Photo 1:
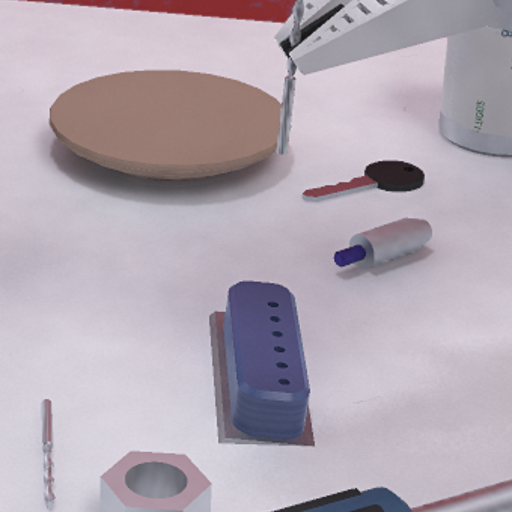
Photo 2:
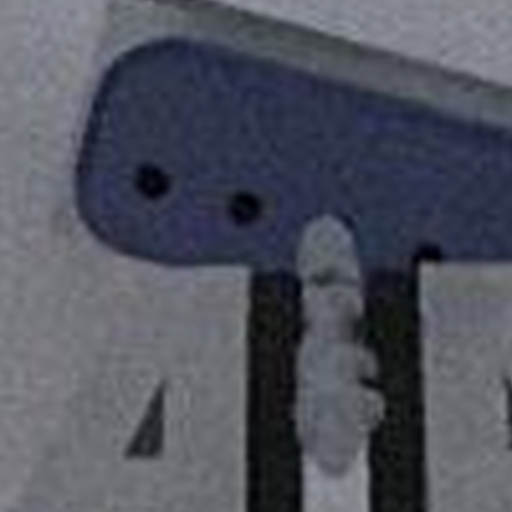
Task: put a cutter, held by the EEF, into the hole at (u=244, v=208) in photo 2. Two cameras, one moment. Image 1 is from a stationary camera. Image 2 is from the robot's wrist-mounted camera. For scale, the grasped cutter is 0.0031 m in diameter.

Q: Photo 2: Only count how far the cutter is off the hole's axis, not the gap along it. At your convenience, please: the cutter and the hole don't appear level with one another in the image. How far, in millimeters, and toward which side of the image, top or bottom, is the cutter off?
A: Toward the top, 6 mm
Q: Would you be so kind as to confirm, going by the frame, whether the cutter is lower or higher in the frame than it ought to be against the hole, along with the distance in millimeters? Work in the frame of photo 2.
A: Higher, 6 mm
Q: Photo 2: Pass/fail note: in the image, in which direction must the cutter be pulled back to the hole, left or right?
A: Left
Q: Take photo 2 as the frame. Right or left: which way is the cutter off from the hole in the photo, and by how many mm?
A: Right, 8 mm
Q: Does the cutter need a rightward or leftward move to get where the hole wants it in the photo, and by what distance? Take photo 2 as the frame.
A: Leftward, 8 mm
